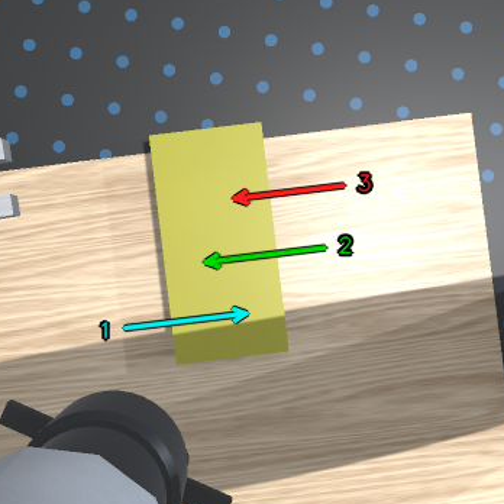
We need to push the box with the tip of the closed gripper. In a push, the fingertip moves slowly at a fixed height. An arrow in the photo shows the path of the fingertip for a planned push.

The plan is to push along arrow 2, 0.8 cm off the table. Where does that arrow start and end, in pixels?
From (324, 247) to (206, 262)

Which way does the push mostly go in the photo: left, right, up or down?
left

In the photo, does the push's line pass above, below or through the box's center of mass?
Below it

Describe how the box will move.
It slides, and turns clockwise by about 30° (seen from above).
